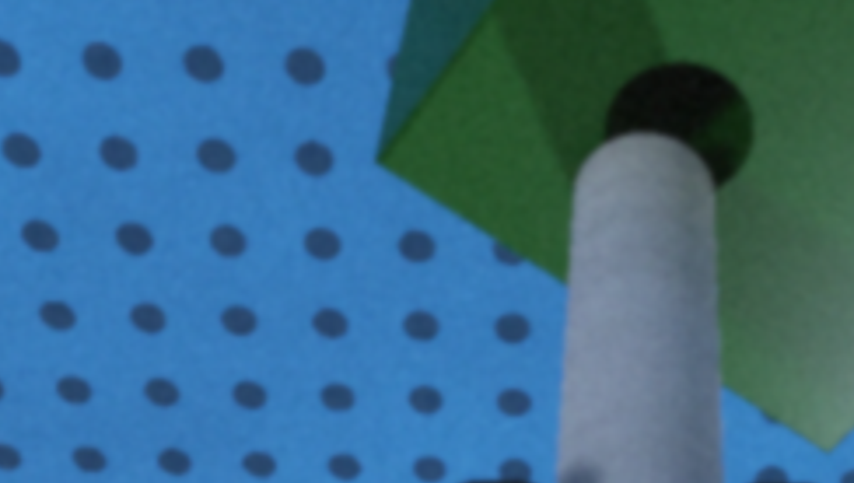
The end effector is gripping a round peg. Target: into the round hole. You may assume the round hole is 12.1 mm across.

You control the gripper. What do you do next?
Shift the round peg 2.8 mm to the right and 5.0 mm toward the viewer. Then guide it straight in.
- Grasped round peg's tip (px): (643, 197)
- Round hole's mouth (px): (678, 132)
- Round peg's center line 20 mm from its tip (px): (641, 339)
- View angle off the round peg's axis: 30 deg
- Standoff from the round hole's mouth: 1.3 mm
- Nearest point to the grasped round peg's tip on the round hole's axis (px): (678, 141)
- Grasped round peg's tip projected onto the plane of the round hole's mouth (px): (643, 188)
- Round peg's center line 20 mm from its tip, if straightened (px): (641, 339)
